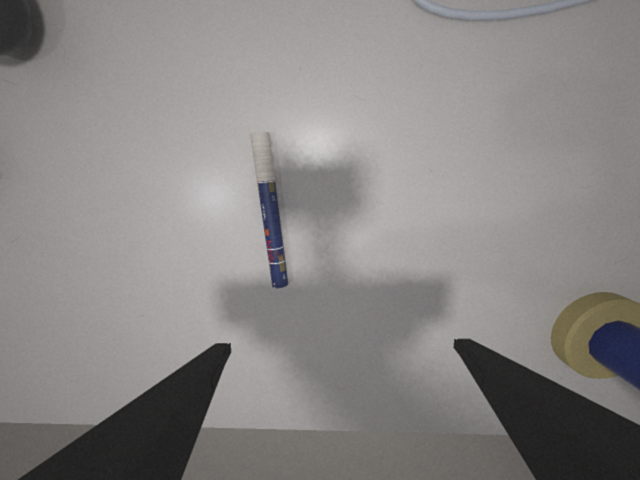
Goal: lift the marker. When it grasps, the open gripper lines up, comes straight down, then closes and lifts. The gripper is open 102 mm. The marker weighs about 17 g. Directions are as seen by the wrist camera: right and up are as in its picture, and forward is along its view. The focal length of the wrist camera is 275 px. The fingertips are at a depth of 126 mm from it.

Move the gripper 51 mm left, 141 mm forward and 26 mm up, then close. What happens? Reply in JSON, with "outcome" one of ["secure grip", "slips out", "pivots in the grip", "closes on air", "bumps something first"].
{"outcome": "secure grip"}

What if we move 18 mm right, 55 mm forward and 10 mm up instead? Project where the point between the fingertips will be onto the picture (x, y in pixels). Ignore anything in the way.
(362, 297)

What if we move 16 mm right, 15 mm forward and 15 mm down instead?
(371, 363)
